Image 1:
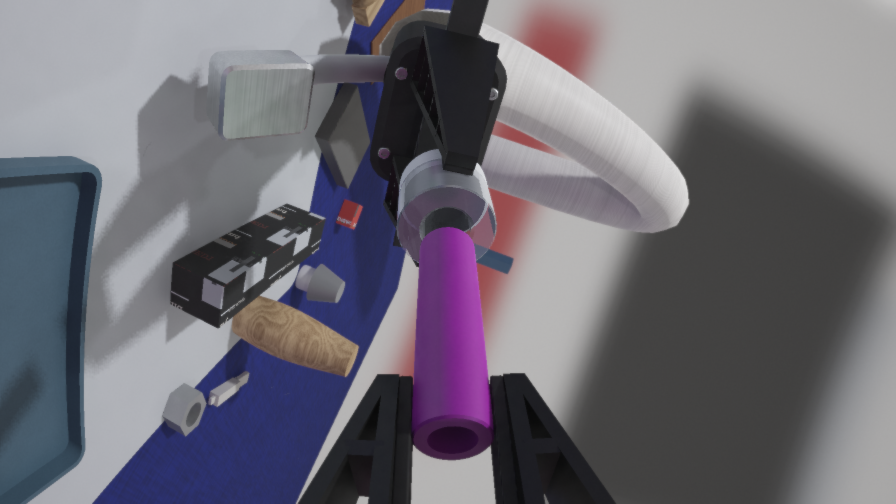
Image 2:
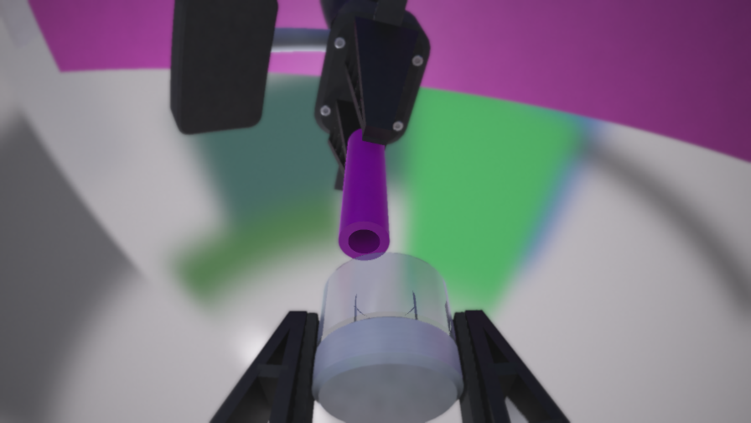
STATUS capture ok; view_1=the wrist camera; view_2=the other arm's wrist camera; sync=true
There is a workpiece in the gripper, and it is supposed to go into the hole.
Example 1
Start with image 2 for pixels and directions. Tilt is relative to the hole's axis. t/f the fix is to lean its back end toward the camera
false
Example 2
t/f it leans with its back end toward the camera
true
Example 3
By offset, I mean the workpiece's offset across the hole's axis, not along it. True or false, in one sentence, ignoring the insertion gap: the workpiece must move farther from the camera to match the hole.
True, it must move farther from the camera.
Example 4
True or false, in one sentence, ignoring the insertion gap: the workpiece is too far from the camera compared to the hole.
False, it is not too far from the camera.
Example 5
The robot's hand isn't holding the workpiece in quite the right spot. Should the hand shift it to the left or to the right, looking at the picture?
It should shift it to the right.
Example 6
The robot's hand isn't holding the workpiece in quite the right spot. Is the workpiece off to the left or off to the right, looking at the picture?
It's off to the left.
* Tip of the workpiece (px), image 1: (447, 250)
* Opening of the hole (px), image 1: (447, 230)
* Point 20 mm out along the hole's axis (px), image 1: (451, 279)
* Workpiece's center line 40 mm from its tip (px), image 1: (451, 394)
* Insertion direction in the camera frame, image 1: [-0.05, -0.58, 0.82]
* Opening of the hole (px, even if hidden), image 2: (385, 297)
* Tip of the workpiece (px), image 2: (364, 241)
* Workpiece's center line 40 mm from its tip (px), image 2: (365, 157)
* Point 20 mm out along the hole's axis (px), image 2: (383, 237)
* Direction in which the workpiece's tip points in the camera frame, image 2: [0.01, 0.60, -0.80]
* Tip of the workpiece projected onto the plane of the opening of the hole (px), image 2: (362, 291)
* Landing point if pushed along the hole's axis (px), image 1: (443, 213)
